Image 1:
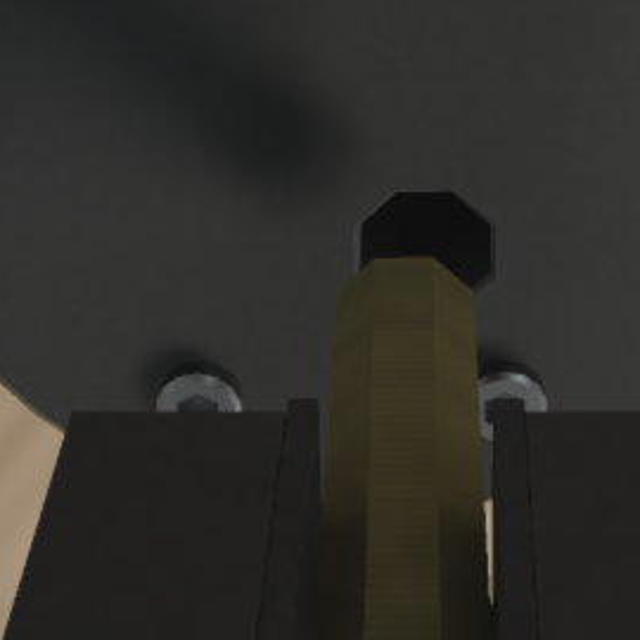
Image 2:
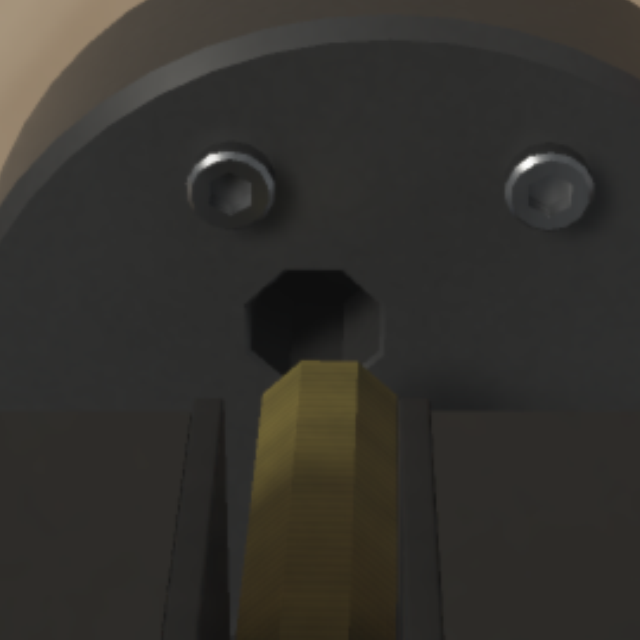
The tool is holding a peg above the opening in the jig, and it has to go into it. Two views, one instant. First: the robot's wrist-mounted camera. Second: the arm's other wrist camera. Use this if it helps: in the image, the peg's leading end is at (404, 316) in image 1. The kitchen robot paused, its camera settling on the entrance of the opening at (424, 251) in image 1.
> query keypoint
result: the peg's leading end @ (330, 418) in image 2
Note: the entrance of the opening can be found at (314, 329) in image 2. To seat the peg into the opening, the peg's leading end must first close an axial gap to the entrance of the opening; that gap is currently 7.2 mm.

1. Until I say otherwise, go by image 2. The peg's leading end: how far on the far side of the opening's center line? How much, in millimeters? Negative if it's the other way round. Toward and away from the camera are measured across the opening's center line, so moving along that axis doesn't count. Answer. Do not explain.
0.6

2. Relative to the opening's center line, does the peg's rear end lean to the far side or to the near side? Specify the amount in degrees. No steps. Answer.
near side, 0.5°

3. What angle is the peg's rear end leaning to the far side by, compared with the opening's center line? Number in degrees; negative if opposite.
-0.5

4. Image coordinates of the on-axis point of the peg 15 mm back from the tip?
(319, 621)

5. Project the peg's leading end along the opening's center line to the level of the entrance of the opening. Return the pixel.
(332, 339)

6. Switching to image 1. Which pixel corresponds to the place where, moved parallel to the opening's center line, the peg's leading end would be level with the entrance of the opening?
(406, 241)

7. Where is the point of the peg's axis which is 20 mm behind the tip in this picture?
(403, 596)

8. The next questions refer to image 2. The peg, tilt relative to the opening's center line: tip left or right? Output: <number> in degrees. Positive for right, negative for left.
0.7
